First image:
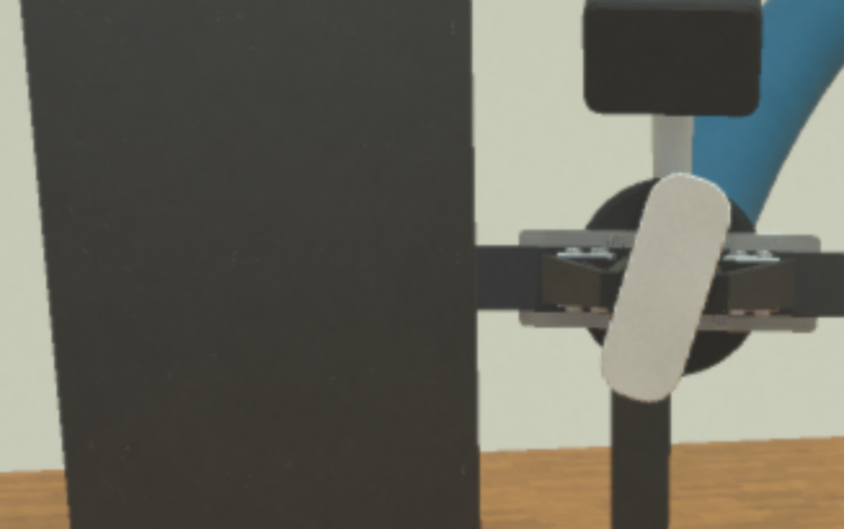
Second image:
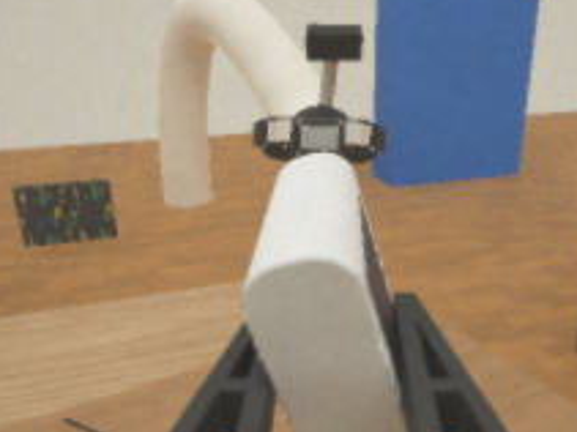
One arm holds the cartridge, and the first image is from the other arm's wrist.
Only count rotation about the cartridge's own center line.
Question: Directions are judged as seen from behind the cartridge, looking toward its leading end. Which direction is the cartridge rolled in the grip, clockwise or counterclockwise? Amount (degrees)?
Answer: Counterclockwise, 17°
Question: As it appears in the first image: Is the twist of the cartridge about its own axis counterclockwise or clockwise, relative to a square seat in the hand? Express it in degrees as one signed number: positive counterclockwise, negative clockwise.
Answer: -17
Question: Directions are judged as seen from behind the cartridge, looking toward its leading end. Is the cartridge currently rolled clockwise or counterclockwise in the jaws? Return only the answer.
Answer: Counterclockwise
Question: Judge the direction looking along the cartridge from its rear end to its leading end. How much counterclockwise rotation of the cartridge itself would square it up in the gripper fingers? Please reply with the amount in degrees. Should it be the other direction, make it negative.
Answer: -17
